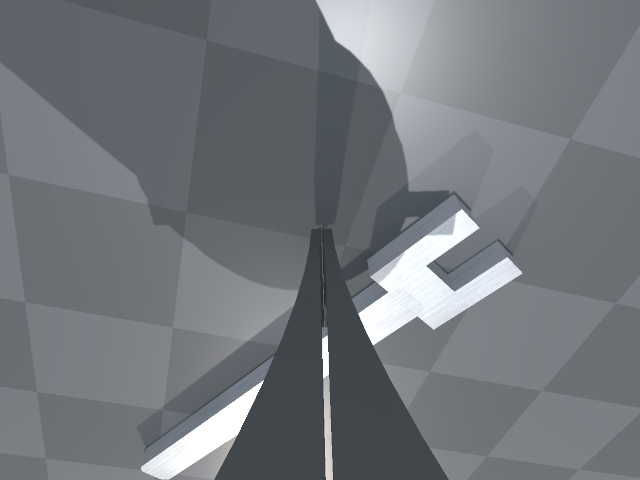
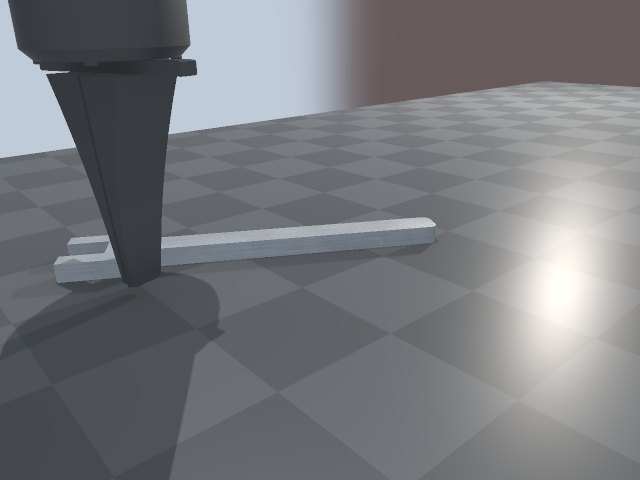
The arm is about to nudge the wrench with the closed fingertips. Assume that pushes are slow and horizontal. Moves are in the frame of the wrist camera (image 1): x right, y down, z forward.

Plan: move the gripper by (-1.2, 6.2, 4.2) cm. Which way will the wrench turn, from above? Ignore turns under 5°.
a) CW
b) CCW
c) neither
c
